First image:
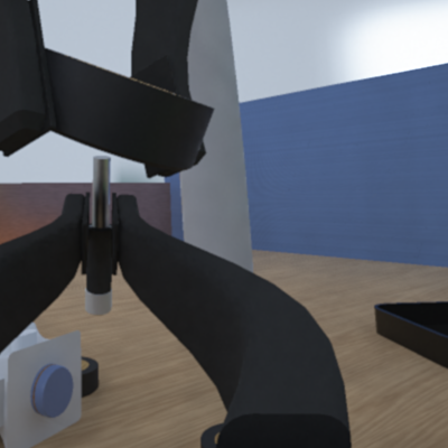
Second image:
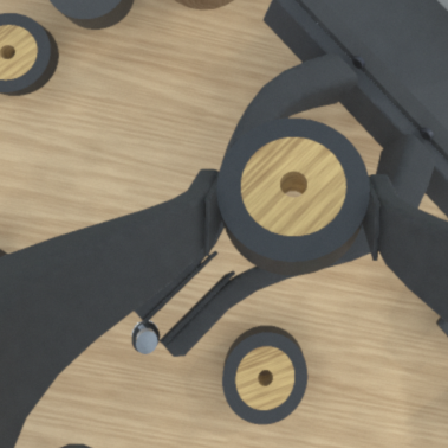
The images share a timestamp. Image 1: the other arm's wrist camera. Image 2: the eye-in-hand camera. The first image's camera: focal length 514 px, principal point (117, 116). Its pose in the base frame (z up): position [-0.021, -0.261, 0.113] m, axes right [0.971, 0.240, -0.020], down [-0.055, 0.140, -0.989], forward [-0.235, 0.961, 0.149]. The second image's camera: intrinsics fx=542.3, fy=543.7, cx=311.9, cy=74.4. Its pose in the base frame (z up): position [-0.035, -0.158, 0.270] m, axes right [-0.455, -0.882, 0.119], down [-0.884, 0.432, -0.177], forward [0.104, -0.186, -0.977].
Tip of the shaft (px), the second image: (146, 342)
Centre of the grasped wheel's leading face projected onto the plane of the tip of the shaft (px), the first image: (99, 203)
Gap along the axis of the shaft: 13.6 mm

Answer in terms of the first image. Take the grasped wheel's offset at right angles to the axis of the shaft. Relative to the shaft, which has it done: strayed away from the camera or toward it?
toward

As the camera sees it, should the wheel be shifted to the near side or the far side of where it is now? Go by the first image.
the far side
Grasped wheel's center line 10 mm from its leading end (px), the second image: (293, 188)

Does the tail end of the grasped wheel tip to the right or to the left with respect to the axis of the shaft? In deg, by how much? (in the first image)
18 degrees right

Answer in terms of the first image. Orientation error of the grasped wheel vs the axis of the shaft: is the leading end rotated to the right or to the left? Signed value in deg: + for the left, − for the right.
18
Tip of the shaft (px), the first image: (101, 157)
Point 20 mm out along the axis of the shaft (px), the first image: (103, 88)
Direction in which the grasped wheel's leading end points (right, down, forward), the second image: [-0.04, 0.57, 0.82]
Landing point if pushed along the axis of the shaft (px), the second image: (281, 211)
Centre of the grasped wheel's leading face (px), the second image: (293, 203)
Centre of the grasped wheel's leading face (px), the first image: (101, 135)
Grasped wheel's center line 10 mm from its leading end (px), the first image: (118, 87)

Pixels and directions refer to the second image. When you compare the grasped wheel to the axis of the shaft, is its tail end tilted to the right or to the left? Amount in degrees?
14 degrees left

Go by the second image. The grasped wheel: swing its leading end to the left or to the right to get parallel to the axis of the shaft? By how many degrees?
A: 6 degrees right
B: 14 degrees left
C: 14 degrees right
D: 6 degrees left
B
